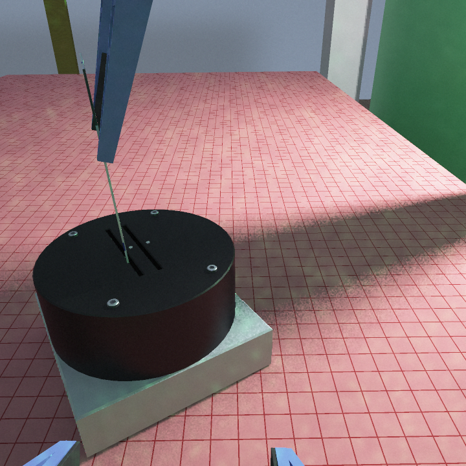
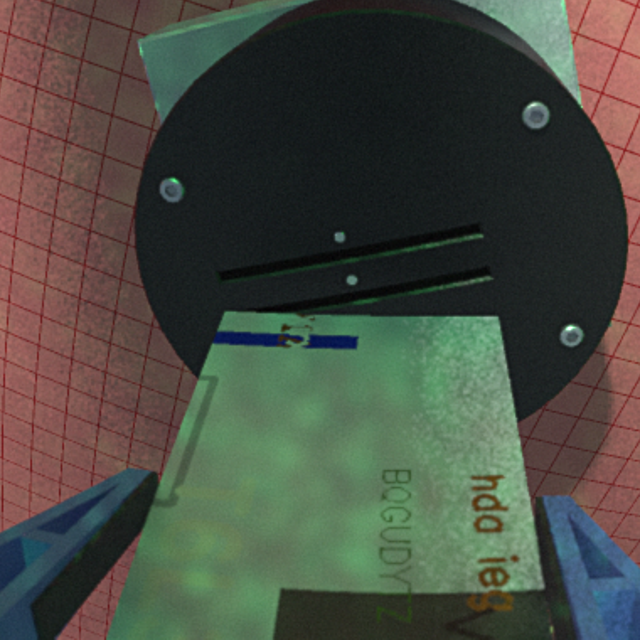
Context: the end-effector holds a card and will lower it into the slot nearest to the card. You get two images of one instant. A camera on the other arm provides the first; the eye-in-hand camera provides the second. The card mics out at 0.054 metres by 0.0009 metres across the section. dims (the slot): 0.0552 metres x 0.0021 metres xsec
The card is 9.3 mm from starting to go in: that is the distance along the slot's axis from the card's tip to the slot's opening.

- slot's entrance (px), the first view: [122, 250]
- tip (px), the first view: [122, 235]
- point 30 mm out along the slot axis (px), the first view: [114, 199]
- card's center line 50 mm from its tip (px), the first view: [100, 143]
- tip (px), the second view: [360, 317]
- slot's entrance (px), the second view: [357, 297]
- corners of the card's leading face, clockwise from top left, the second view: [232, 311], [491, 316], [490, 319], [232, 315]
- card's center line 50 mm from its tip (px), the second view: [339, 508]
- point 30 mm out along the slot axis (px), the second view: [344, 381]
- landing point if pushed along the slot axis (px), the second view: [363, 294]
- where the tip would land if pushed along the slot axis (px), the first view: [124, 250]
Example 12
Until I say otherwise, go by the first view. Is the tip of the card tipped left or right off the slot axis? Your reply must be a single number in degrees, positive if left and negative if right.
-3
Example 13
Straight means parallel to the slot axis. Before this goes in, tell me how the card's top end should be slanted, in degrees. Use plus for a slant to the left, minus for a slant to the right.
-3°
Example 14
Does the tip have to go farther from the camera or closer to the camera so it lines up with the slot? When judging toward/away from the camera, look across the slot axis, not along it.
farther
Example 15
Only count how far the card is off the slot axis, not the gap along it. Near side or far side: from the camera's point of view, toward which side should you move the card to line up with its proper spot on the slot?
Far side
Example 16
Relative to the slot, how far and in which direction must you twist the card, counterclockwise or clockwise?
Twist it 13° counterclockwise.
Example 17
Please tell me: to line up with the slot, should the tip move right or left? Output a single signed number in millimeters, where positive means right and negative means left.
-0.8
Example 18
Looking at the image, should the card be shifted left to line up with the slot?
Yes
